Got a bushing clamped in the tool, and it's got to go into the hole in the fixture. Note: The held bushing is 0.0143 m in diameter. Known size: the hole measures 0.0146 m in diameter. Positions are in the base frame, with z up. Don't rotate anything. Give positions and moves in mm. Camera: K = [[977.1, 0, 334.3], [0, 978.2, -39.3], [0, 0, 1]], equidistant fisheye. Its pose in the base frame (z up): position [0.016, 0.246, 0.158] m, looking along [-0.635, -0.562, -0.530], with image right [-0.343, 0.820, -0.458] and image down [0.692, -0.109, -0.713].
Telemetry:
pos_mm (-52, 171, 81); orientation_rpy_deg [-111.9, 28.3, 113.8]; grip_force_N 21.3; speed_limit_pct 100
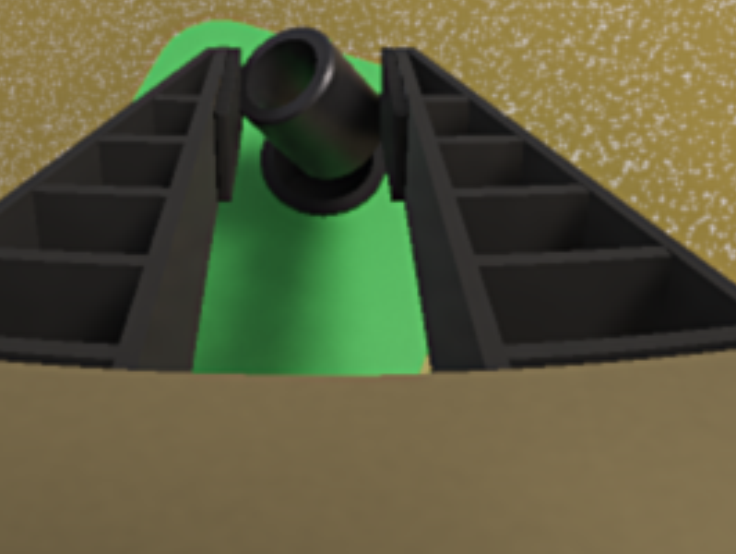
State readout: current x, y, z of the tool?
(-52, 171, 81)
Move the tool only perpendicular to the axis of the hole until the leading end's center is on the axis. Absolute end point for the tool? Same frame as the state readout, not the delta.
(-54, 168, 82)
